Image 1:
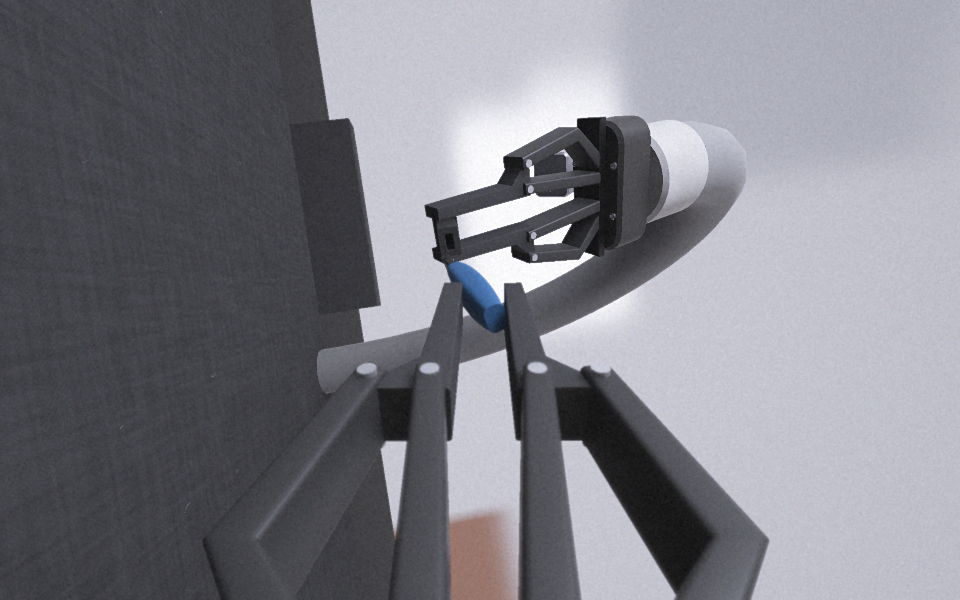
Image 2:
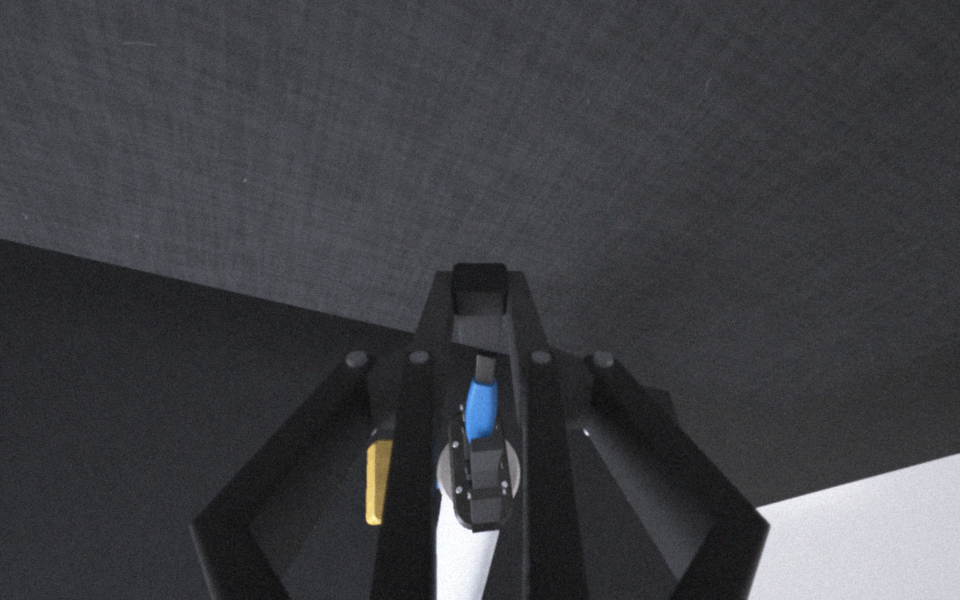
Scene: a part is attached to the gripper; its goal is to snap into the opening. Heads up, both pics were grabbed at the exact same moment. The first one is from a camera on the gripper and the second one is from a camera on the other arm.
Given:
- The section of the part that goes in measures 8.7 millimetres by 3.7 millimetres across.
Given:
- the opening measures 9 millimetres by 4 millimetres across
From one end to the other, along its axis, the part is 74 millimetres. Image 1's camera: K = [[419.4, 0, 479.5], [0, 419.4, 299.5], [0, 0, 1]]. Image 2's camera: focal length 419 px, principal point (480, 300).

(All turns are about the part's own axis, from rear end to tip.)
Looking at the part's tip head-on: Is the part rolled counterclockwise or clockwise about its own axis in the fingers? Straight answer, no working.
clockwise

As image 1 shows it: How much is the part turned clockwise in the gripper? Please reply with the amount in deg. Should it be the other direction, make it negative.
-19

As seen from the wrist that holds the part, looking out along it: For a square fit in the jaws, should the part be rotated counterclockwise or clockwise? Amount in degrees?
clockwise, 19 degrees

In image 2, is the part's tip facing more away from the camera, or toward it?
toward

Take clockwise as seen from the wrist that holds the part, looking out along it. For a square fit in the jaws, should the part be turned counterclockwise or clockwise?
clockwise
